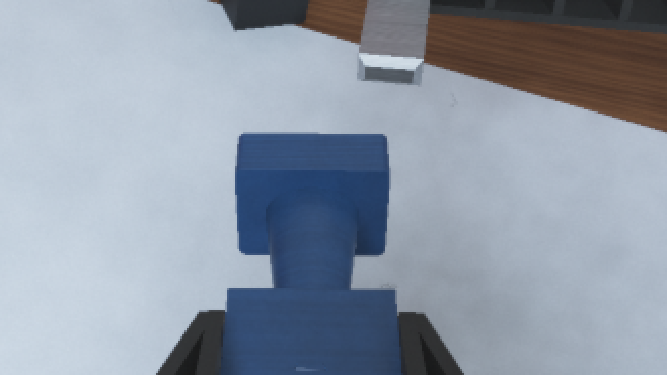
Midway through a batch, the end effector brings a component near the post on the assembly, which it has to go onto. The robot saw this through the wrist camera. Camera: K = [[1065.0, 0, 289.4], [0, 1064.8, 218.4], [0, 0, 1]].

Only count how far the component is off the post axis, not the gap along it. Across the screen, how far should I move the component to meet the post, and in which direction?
8.9 mm to the right
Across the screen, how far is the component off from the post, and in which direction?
8.9 mm to the left
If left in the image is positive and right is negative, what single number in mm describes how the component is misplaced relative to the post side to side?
+8.9 mm
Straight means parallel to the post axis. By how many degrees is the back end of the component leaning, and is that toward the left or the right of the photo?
7.3°, toward the right.
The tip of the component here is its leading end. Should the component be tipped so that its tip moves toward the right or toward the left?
Its tip should move toward the right.
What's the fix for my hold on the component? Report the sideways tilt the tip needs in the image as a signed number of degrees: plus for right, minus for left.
7.3°
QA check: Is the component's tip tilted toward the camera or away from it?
The tip is tilted 4.0° away from the camera.
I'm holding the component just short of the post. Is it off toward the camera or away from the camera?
It's off toward the camera.
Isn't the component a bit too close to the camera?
Yes
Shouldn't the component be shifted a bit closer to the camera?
No
